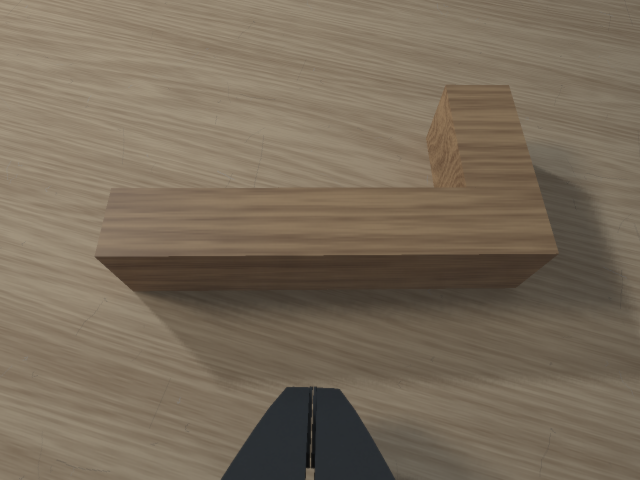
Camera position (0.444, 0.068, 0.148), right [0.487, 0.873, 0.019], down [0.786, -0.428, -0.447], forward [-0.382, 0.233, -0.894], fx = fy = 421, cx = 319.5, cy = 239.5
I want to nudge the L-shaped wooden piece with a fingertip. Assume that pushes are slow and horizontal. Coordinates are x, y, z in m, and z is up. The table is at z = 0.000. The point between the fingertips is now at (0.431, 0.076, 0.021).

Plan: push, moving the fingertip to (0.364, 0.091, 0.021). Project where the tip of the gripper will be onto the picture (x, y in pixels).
(260, 196)

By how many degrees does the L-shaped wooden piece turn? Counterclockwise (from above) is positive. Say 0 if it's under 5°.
-21
